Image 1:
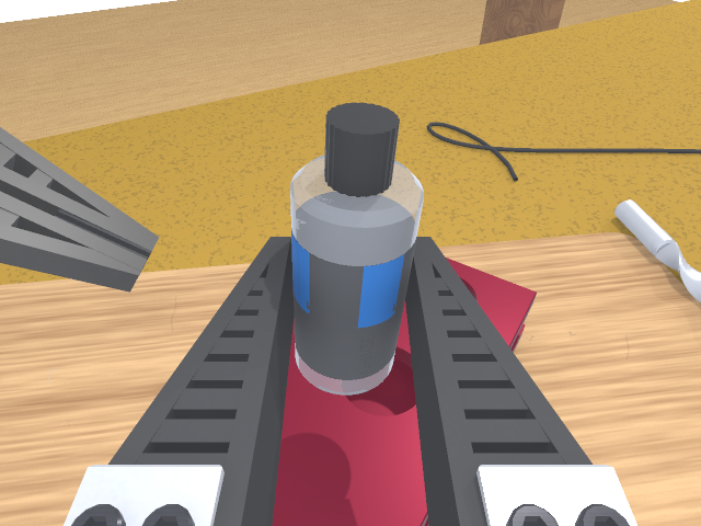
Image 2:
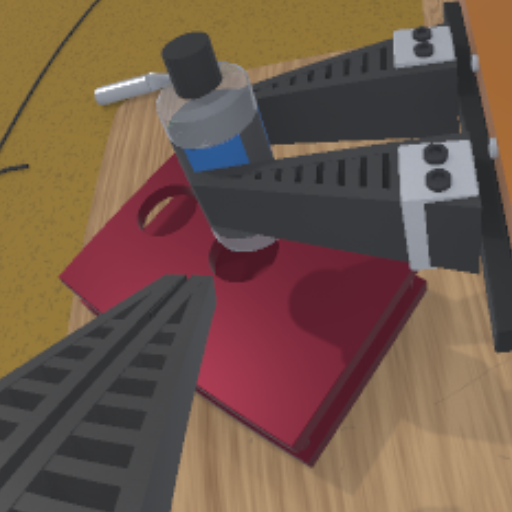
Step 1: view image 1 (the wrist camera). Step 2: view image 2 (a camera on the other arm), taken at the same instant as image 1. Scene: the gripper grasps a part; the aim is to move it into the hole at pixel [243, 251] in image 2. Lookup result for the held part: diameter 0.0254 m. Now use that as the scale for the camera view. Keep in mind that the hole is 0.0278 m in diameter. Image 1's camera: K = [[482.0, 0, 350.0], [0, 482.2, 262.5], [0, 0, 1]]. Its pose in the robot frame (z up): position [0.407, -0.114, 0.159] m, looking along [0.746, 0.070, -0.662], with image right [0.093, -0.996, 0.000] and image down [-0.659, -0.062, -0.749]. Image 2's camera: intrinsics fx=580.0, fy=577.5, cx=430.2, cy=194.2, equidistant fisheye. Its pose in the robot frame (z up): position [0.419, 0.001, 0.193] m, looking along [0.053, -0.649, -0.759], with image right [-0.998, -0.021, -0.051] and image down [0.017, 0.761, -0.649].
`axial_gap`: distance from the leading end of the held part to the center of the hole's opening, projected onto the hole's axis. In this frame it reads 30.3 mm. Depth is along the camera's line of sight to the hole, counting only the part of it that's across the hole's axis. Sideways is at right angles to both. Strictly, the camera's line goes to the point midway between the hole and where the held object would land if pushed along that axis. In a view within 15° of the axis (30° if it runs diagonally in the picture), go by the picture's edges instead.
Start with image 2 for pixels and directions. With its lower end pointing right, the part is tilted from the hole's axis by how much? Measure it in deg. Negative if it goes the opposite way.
-1
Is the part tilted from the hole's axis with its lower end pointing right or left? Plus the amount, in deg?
left, 1°
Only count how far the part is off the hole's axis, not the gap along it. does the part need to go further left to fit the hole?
yes
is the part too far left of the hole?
no
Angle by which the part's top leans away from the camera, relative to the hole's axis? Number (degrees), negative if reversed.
3
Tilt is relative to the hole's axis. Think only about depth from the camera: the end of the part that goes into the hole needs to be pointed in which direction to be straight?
Away from the camera
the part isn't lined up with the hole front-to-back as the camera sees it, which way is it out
forward, toward the camera
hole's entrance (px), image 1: [382, 377]
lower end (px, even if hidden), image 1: [344, 357]
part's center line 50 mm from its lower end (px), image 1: [356, 195]
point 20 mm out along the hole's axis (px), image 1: [385, 338]
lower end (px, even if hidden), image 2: [254, 224]
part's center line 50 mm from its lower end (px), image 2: [203, 96]
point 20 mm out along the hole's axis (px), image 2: [226, 217]
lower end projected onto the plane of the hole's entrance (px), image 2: [278, 276]
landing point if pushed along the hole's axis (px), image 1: [345, 419]
